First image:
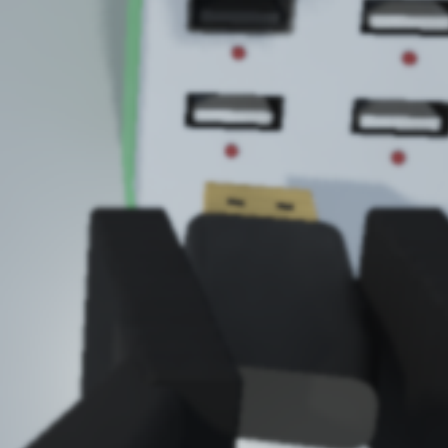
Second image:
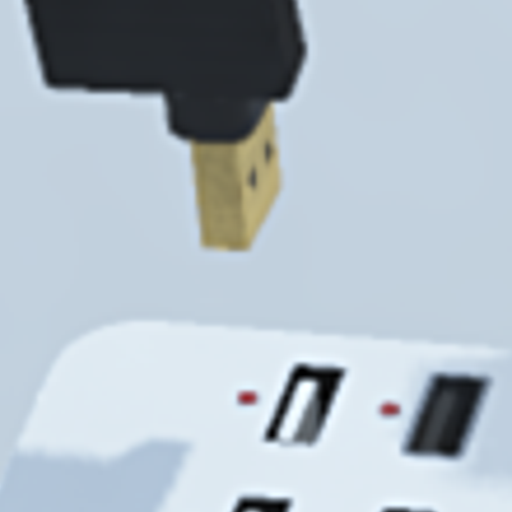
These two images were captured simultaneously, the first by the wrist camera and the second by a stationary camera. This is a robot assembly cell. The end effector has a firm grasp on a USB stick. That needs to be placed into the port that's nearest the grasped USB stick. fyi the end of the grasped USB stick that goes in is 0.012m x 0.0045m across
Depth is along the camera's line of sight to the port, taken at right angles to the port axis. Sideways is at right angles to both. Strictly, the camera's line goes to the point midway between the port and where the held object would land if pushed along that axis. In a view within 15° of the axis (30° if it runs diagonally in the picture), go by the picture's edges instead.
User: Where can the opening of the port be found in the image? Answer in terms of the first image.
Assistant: (234, 111)

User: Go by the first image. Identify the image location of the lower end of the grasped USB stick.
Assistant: (255, 201)

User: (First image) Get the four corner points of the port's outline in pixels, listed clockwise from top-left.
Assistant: (185, 91), (285, 94), (282, 132), (183, 128)

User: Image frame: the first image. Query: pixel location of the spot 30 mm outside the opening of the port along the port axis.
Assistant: (265, 206)

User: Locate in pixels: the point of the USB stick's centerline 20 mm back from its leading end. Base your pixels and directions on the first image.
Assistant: (267, 283)

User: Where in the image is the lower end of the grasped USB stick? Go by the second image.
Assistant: (242, 218)

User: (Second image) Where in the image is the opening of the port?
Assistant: (304, 404)

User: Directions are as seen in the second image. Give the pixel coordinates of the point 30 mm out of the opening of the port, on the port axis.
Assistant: (272, 129)

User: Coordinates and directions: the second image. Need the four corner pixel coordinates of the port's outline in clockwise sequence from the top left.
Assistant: (294, 362), (348, 367), (315, 446), (261, 441)

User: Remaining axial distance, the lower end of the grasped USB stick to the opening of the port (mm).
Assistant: 20.4 mm

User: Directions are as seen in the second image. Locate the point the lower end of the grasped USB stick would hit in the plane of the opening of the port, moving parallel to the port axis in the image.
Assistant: (264, 403)

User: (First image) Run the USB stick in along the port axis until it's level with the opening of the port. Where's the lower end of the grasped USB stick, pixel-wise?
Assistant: (235, 138)

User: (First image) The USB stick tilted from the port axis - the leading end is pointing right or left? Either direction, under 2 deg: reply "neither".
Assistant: right

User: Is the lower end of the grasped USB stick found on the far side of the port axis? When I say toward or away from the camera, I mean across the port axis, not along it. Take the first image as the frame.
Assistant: yes

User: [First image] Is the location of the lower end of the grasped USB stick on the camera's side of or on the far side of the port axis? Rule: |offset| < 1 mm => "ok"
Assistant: far side
